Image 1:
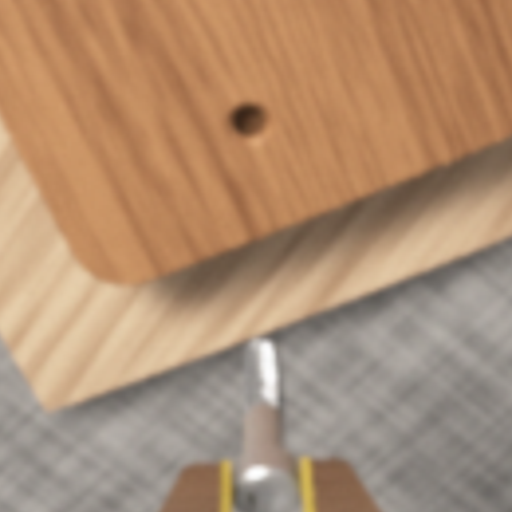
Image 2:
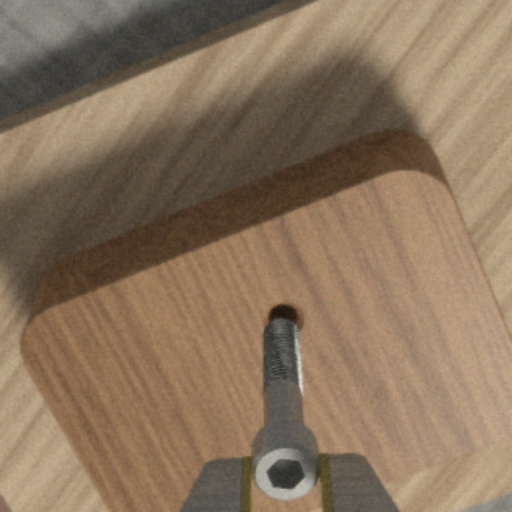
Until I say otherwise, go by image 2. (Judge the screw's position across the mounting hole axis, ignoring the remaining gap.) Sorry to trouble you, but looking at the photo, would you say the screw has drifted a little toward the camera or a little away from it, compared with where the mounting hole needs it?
toward
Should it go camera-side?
No.
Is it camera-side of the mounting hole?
Yes.
